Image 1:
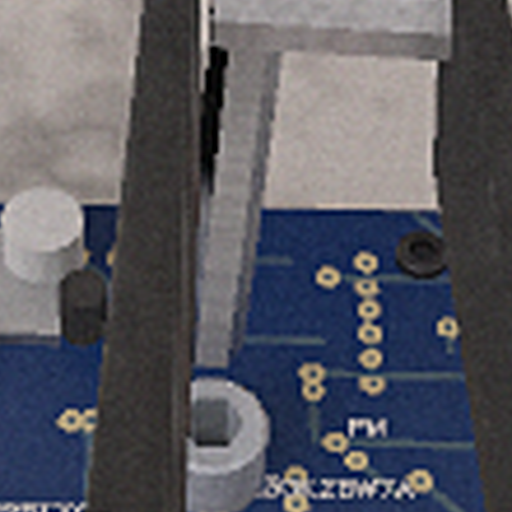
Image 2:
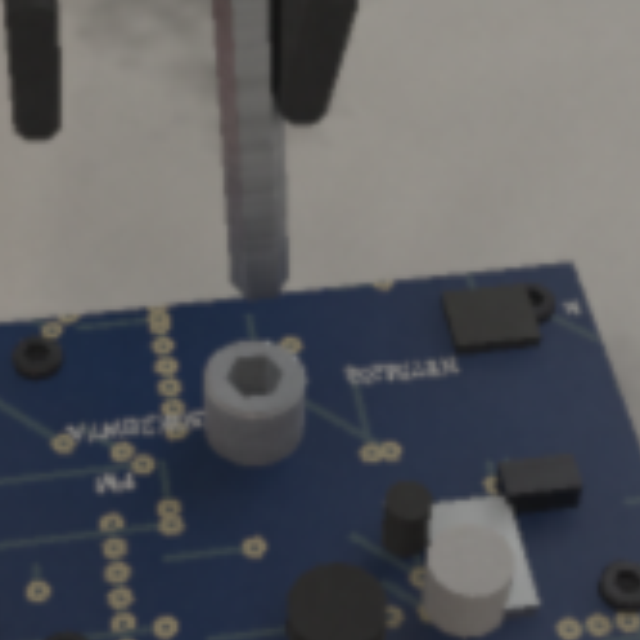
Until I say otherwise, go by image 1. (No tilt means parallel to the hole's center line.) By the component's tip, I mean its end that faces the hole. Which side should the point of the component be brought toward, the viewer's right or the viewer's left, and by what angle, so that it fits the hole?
The viewer's right, 2.5°
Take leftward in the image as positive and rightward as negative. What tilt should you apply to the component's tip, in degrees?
-2.5°
